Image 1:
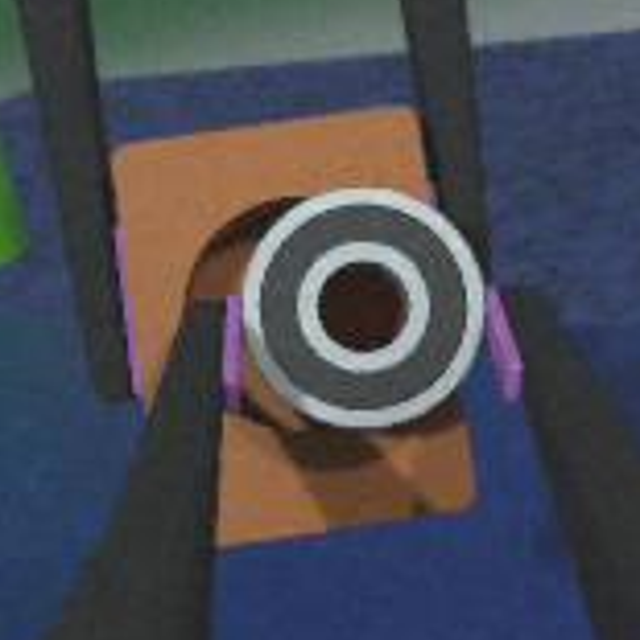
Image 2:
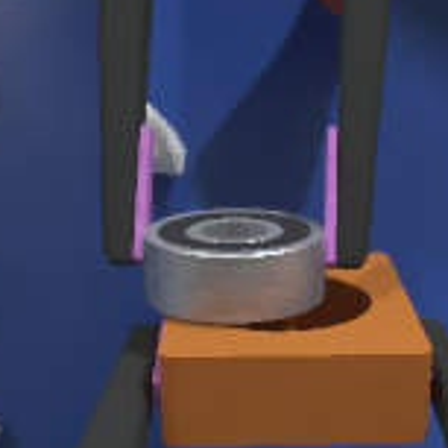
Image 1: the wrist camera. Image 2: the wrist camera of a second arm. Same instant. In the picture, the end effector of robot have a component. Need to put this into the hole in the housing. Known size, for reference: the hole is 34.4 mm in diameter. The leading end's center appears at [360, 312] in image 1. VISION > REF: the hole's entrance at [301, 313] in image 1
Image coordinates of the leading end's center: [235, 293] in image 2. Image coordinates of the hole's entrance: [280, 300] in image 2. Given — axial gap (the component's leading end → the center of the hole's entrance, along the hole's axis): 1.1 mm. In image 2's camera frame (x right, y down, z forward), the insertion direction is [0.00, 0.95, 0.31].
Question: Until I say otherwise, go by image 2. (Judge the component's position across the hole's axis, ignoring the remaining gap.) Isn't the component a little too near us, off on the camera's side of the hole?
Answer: No
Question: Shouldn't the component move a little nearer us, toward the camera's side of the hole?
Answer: Yes
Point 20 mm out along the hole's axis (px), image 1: [301, 303]
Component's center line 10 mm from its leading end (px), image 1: [362, 307]
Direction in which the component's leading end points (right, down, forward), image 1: [-0.02, 0.12, 0.99]
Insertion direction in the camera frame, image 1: [-0.02, 0.12, 0.99]
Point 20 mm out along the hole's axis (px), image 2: [279, 195]
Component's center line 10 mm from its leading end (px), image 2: [234, 241]
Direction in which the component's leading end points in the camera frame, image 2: [0.00, 0.95, 0.31]
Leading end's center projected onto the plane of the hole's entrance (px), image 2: [235, 298]
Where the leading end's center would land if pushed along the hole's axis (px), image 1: [359, 312]
